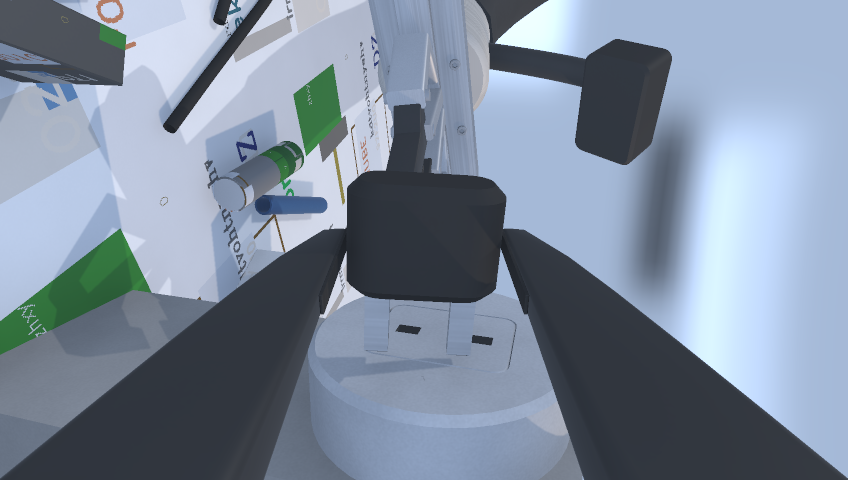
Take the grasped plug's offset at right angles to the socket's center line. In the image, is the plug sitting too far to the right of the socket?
No
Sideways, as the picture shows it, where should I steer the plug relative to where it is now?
Further right
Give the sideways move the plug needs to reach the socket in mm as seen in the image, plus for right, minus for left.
+7 mm
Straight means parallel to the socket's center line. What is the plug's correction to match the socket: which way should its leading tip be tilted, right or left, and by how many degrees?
Right, 2.0 degrees
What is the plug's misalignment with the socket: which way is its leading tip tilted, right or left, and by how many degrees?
Left, 2.0 degrees
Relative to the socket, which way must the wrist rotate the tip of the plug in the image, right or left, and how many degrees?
Right, 2.0 degrees
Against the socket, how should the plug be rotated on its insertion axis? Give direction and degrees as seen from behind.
Clockwise 14.6°
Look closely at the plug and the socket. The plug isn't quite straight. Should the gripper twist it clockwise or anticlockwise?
clockwise
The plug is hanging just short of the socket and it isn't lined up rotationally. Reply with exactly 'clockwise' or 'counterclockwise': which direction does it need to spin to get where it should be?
clockwise
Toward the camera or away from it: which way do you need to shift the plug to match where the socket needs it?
Away
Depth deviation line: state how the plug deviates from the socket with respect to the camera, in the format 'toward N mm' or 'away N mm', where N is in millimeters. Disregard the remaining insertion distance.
toward 15 mm
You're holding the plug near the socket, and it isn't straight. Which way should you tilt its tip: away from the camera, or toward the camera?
toward
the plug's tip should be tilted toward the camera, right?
yes
